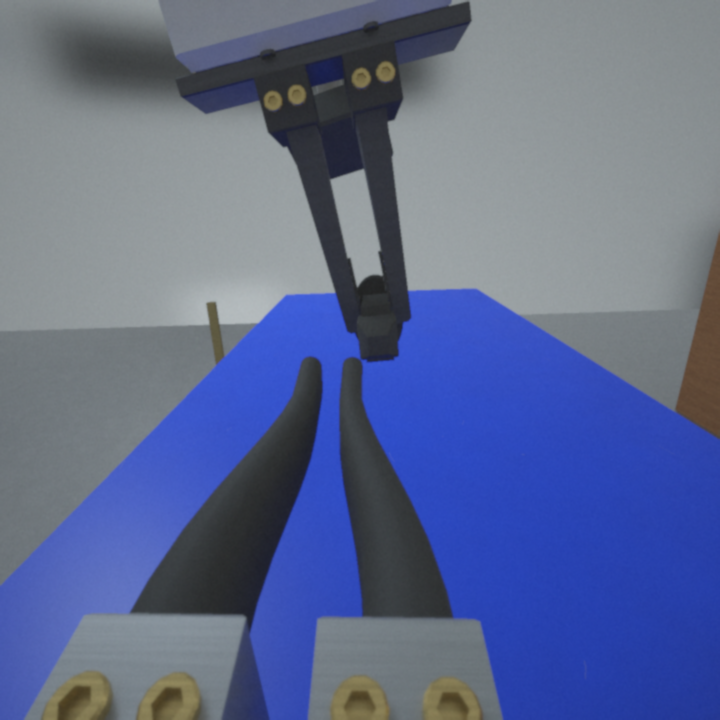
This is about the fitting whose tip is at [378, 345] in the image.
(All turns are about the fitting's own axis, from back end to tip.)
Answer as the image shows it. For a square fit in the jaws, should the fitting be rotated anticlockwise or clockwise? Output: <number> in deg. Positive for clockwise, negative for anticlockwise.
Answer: -7

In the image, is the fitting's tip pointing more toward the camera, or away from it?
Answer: toward

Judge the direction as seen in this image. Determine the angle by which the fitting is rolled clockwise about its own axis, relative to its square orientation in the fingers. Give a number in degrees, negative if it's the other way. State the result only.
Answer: +7

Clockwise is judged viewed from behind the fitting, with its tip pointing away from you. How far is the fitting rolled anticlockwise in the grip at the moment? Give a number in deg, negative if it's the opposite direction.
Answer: +7
